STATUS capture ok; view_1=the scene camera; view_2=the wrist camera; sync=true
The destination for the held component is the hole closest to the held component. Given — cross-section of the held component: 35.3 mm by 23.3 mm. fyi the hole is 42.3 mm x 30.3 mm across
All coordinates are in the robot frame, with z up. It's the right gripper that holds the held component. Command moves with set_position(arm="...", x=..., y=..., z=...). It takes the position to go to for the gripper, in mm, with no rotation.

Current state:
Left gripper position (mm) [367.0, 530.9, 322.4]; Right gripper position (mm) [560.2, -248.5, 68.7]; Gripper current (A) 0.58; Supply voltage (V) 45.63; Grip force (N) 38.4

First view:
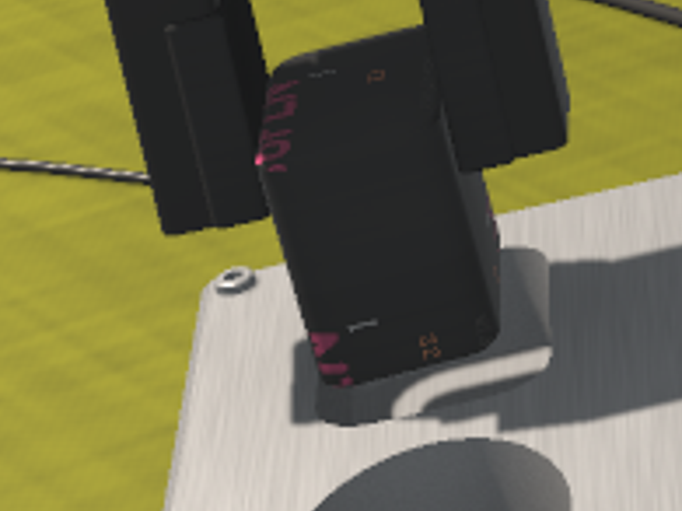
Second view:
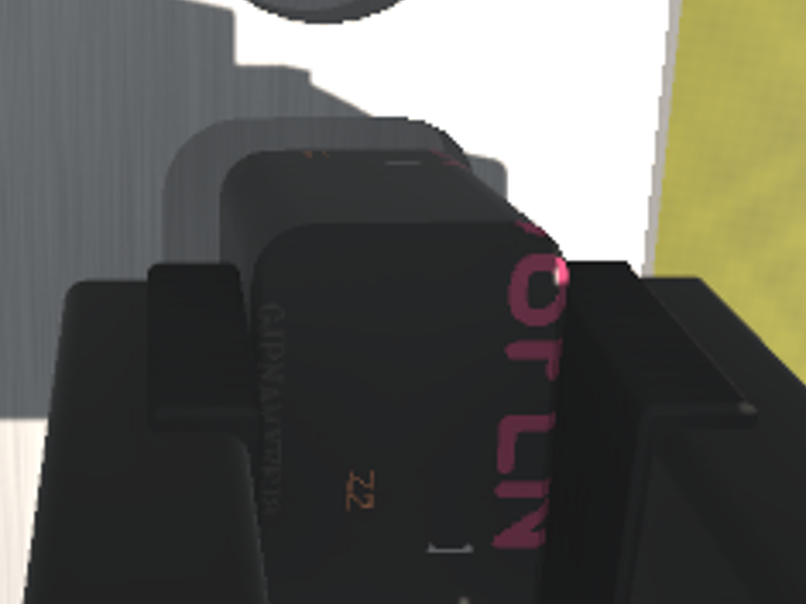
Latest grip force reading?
38.4 N

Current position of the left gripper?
[367.0, 530.9, 322.4]

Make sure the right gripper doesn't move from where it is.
set_position(arm="right", x=560.2, y=-248.5, z=68.7)
